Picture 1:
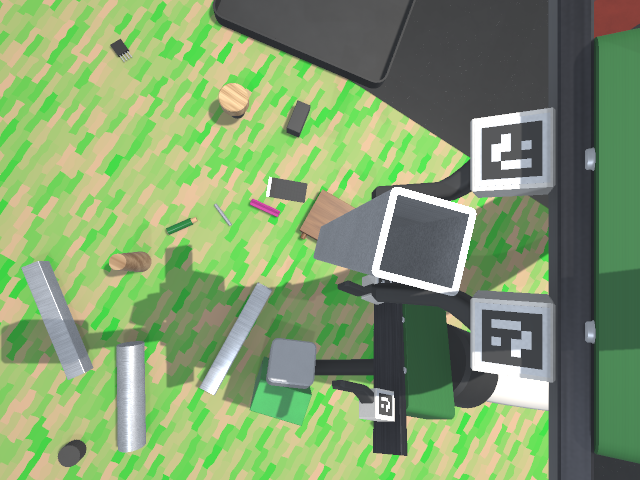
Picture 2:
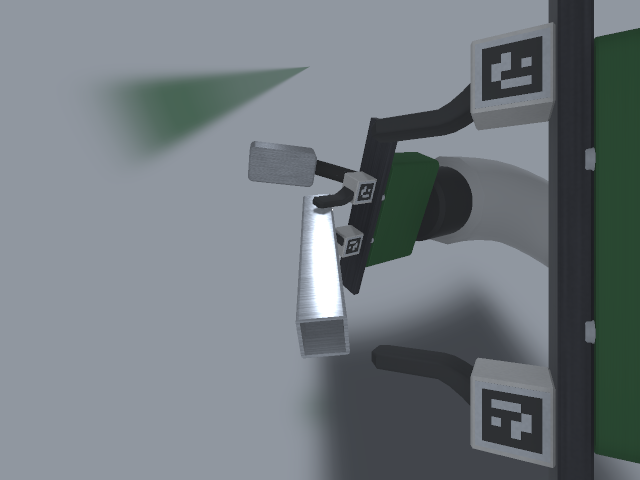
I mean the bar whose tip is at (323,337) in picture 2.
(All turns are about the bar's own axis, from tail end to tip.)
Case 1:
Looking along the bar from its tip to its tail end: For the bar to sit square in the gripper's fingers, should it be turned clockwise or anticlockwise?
Clockwise

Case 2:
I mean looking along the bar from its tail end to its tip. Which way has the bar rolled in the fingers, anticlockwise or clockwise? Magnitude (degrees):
Clockwise, 14.6°

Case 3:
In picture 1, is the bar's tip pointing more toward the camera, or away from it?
Away

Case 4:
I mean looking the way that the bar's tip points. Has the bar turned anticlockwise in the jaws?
No

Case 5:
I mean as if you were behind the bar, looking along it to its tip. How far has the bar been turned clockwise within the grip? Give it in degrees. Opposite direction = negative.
+14.6
